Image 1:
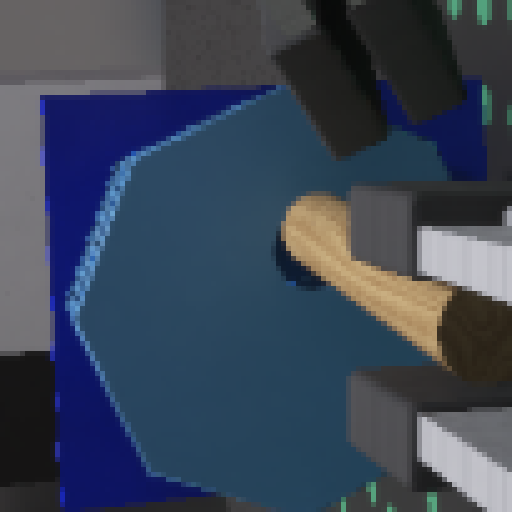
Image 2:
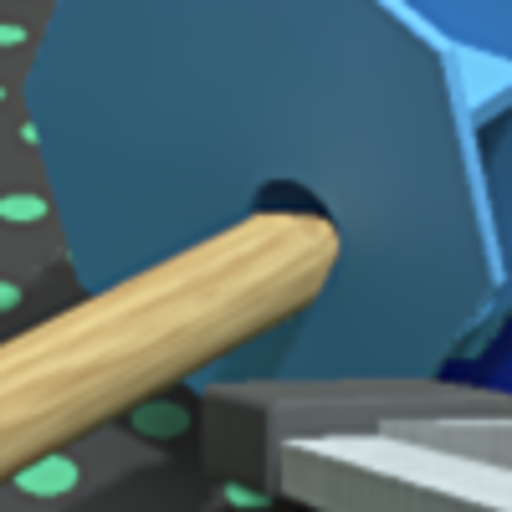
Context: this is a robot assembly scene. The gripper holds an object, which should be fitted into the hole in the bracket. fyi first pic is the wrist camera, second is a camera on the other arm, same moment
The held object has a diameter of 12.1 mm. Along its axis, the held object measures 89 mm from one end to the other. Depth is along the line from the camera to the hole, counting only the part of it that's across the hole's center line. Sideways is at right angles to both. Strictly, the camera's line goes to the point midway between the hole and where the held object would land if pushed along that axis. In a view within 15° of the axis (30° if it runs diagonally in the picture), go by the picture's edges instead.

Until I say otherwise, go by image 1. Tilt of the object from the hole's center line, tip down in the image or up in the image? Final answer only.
up

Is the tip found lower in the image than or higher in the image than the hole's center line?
higher

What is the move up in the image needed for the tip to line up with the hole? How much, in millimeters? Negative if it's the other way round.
-4.3

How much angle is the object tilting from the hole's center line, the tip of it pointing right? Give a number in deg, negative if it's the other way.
-2

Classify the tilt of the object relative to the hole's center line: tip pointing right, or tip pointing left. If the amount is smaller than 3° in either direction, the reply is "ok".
ok
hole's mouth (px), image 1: (314, 249)
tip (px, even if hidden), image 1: (310, 223)
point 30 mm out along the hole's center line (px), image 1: (353, 257)
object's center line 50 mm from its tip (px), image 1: (392, 272)
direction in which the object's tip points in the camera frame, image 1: [-0.30, -0.06, 0.95]
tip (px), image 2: (320, 241)
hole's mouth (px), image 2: (292, 230)
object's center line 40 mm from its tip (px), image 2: (68, 378)
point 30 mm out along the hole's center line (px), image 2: (132, 333)
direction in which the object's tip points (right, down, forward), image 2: [0.65, -0.36, 0.67]
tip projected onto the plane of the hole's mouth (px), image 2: (322, 239)
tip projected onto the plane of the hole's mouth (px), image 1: (309, 223)

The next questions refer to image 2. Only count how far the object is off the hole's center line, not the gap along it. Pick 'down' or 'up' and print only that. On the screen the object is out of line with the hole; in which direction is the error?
down

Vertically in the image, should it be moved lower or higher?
Higher

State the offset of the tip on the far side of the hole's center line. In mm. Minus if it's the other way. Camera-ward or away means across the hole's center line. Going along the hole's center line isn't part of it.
-3.3

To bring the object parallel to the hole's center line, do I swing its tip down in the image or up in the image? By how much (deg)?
up, 4°
